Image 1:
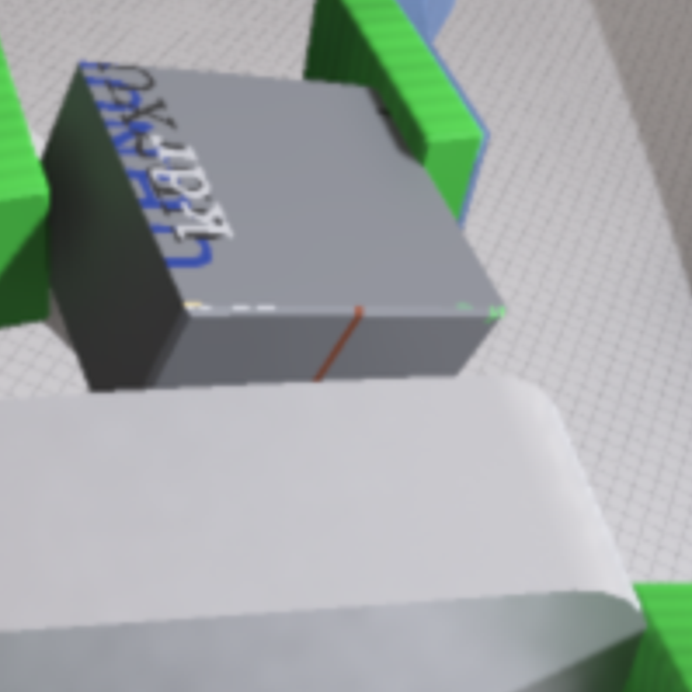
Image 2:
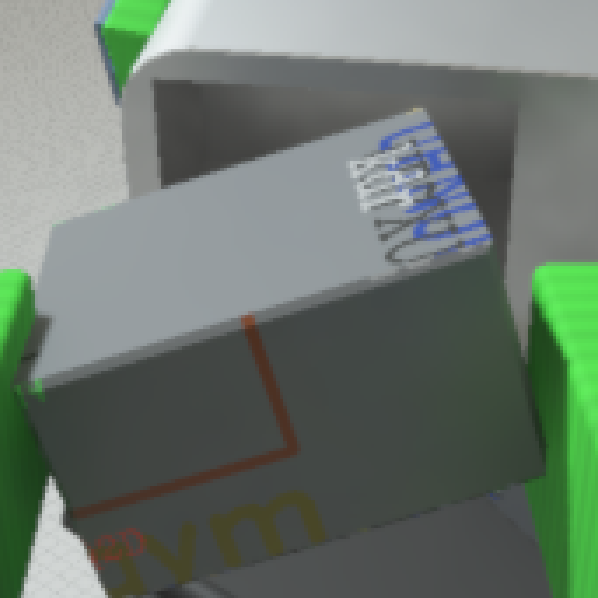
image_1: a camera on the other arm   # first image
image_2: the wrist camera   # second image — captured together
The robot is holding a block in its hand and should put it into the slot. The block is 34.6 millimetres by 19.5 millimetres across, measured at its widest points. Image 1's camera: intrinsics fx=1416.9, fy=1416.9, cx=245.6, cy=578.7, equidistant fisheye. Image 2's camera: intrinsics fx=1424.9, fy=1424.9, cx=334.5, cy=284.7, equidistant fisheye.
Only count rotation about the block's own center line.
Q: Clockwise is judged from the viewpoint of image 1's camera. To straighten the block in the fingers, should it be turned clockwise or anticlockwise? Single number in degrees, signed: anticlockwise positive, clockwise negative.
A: 17

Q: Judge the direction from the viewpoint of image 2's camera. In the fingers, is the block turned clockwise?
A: no

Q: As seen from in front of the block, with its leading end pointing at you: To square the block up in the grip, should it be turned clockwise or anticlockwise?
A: anticlockwise

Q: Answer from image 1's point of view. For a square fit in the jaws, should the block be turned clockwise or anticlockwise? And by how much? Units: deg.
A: anticlockwise, 17°
